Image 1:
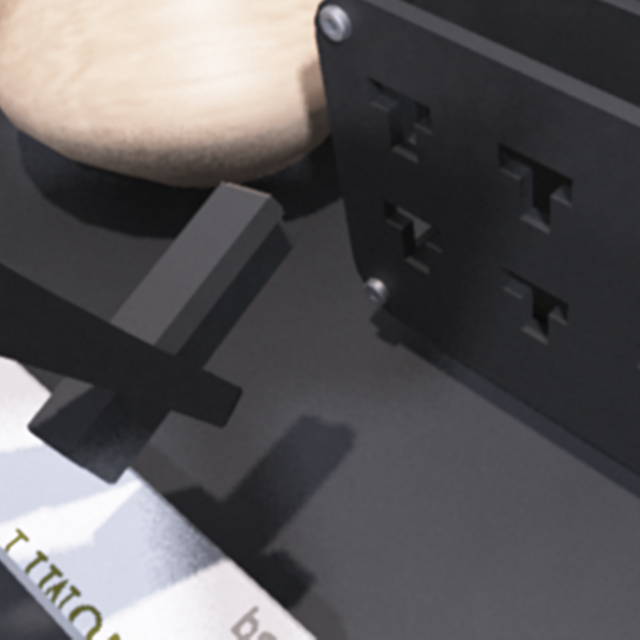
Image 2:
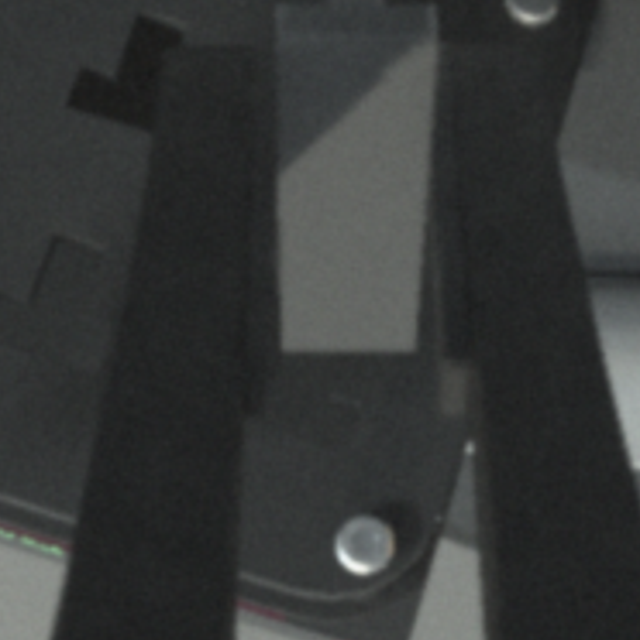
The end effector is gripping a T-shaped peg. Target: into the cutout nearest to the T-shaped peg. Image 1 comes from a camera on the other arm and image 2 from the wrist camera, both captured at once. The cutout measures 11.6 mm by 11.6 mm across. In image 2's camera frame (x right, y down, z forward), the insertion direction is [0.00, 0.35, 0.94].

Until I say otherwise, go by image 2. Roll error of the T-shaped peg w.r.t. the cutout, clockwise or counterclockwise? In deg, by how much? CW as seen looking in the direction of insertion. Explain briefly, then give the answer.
Across its tip, its midline runs from (289, 298) to (406, 298)
Matched to the cutout, that would run from (292, 283) to (403, 313)
So it's rolled about 18° counterclockwise
=> counterclockwise, 18°
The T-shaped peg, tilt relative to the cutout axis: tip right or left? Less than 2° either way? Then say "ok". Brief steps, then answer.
Tip at (347, 298)
30 mm back along its center line: (353, 55)
If it were straight, that would be at (353, 175)
The difference has a component of 1.6 px right
At about 15.13 px/mm, that's 1.6 / 15.13 = 0.1 mm
Its tail end leans asin(0.1 / 30) = 0° that way
=> ok
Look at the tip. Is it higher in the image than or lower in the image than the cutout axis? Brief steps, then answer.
Tip at (347, 298), cutout at (303, 371)
Gap along the axis ≈ 21.7 mm
Pushed straight in, it lands at (345, 363)
Its miss has a component of 8.2 px up in the image
Scale that way ≈ 10.94 px/mm
Offset = 8.2 / 10.94 = 0.7 mm
=> higher
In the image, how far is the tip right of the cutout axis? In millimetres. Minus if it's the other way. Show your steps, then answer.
Tip at (347, 298), cutout at (303, 371)
Gap along the axis ≈ 21.7 mm
Pushed straight in, it lands at (345, 363)
Its miss has a component of 41.8 px right
Scale that way ≈ 11.24 px/mm
Offset = 41.8 / 11.24 = 3.7 mm
=> 3.7
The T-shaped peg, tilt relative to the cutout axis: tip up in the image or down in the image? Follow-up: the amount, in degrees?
down, 18°
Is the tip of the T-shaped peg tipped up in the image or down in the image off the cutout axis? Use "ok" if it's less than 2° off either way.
down
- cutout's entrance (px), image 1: (401, 124)
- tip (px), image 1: (270, 211)
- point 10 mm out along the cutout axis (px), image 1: (350, 163)
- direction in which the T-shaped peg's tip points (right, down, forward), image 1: [0.51, -0.77, 0.38]
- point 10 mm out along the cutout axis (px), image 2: (302, 344)
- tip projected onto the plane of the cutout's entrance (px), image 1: (384, 125)
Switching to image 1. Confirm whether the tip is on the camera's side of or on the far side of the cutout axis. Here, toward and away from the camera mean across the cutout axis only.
far side
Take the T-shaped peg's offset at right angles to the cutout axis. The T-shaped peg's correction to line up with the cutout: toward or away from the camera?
Toward
